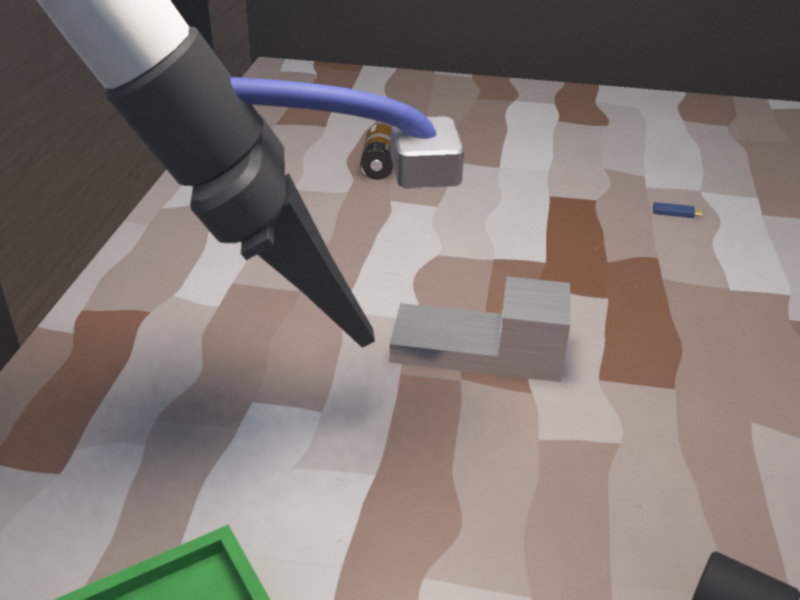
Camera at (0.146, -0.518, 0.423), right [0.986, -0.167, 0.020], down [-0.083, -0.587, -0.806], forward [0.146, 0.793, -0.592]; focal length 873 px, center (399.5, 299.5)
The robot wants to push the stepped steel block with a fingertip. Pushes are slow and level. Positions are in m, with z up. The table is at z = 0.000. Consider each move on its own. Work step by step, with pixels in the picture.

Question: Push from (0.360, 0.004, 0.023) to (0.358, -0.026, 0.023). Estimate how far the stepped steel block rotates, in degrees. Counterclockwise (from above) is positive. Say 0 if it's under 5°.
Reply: Center of mass: (501, 332)
Path: (547, 297) to (557, 320)
Looking along the push, its line passes 0.044 m left of the center of mass.
Pushing on the left turns it clockwise.
Answer: -17

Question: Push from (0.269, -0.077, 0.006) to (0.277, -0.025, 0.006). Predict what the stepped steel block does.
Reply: Center of mass: (501, 332)
Path: (455, 395) to (451, 347)
Looking along the push, its line passes 0.037 m left of the center of mass.
Pushing on the left turns it clockwise.
Answer: It slides, and turns clockwise by about 20° (seen from above).
